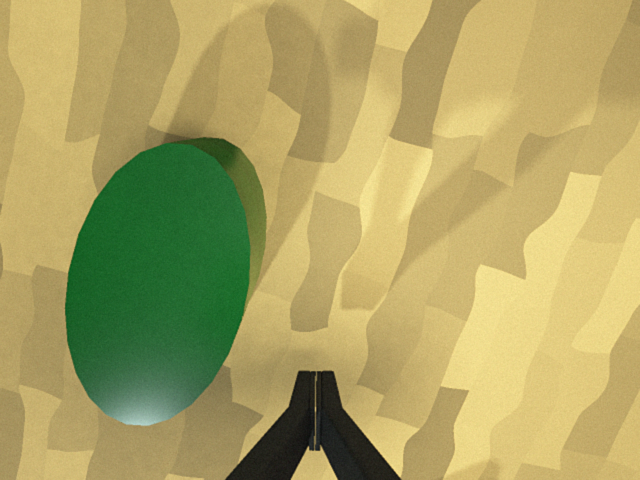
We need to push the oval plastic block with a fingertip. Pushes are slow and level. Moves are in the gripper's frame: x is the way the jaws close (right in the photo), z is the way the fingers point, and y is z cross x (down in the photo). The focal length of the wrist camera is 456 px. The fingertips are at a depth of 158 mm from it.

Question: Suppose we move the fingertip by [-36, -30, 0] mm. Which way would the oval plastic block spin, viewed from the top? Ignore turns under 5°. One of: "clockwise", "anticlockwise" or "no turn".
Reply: no turn

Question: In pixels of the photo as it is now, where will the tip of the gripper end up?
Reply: [207, 309]

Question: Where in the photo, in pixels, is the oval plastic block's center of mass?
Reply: [177, 273]

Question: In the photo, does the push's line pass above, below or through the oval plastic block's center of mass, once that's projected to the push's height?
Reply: Through it
